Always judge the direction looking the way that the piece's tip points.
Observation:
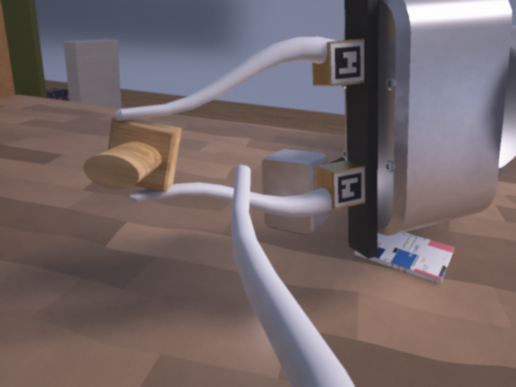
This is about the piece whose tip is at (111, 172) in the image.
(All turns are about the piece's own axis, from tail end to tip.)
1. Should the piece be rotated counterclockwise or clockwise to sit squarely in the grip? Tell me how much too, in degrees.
16.3° clockwise
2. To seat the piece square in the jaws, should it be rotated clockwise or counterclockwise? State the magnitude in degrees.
16.3° clockwise
